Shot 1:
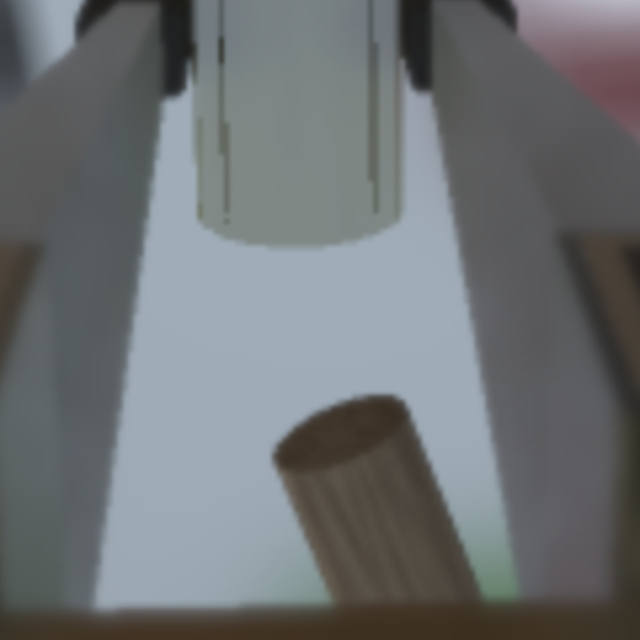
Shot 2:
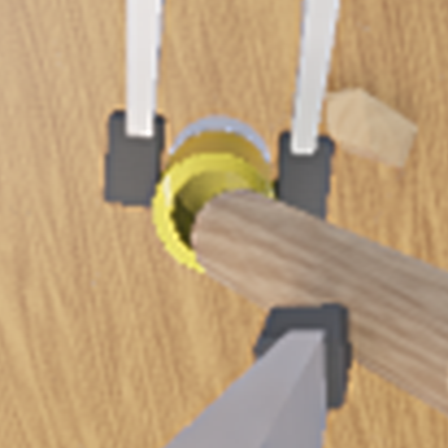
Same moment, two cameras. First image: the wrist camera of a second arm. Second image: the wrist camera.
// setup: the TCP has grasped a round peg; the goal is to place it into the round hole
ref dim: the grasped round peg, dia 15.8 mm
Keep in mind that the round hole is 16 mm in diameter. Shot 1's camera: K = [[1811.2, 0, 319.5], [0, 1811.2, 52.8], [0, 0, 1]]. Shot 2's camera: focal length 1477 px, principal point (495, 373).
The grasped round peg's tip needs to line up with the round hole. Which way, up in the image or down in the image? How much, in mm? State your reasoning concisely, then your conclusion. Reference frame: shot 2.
Leading end at (238, 237), round hole at (215, 213)
Gap along the axis ≈ 25.4 mm
Pushed straight in, it lands at (238, 209)
Its miss has a component of 3.9 px up in the image
Scale that way ≈ 5.55 px/mm
Offset = 3.9 / 5.55 = 0.7 mm
So: Down, 0.7 mm
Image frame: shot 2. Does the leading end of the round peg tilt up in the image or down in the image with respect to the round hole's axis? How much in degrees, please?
0°
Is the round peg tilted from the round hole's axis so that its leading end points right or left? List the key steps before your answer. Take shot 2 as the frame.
Leading end at (238, 237)
50 mm back along its center line: (367, 301)
If it were straight, that would be at (238, 313)
The difference has a component of 131.0 px right
At about 7.52 px/mm, that's 131.0 / 7.52 = 17.4 mm
Its tail end leans asin(17.4 / 50) = 20° that way, so its leading end points left
So: Left
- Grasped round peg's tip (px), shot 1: (339, 432)
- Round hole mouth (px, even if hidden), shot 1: (300, 210)
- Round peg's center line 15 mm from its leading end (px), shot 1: (388, 549)
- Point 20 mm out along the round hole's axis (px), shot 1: (303, 382)
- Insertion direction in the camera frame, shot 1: [-0.01, -0.96, -0.27]
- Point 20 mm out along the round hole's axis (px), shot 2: (214, 236)
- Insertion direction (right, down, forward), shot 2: [-0.16, -0.29, 0.94]
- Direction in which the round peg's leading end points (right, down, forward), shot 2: [-0.50, -0.25, 0.83]
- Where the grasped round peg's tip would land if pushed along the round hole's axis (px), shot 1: (337, 213)
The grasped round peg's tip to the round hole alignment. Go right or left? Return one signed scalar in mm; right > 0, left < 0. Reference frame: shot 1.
-3.9
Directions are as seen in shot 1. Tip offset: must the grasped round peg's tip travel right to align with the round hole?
No
